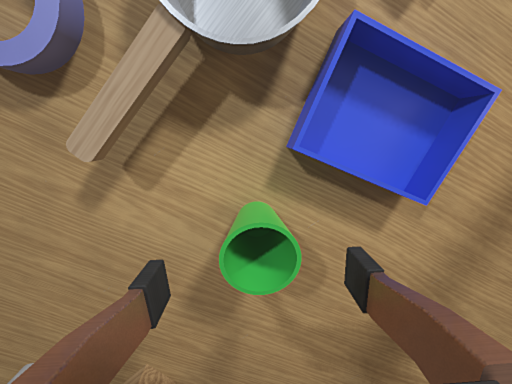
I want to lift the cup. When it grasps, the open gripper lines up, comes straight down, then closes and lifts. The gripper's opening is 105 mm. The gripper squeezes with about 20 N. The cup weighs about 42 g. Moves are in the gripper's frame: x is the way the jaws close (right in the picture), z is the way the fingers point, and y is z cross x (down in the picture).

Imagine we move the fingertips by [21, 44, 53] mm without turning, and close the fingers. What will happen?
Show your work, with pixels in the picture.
Open fingertips: [221, 278] and [338, 270]
Their height above the table: 53 mm
Way in: clear.
The fingers overlap it by 23 mm from their tips.
They only catch its edge, so the first finger pushes it aside.
Answer: A finger catches its edge, and pushes it aside.

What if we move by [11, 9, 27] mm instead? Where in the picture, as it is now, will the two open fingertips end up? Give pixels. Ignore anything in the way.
[198, 262] and [342, 253]

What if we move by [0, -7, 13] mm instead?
[173, 255] and [336, 244]

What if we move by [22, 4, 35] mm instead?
[214, 249] and [352, 240]

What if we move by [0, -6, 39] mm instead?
[186, 237] and [322, 228]
